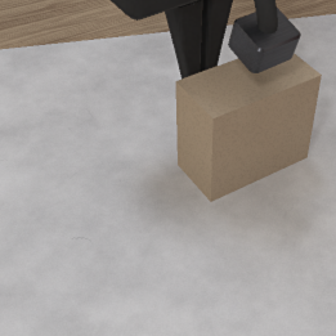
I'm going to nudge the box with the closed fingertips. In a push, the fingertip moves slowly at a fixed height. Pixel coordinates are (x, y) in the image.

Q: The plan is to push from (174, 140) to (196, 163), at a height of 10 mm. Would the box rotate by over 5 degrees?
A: Yes.
